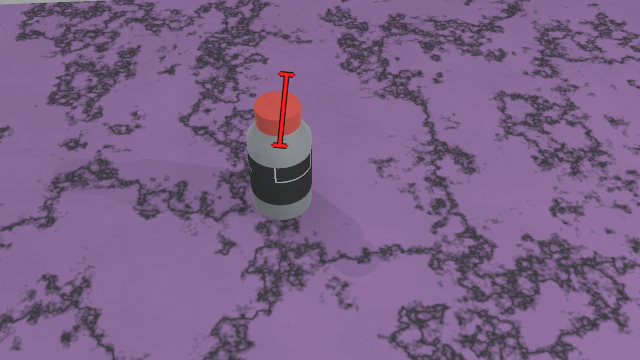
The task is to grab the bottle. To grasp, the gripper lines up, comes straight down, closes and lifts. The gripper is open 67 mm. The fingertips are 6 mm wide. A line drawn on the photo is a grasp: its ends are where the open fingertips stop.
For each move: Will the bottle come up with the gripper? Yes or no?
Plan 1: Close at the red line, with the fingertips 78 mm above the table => Yes
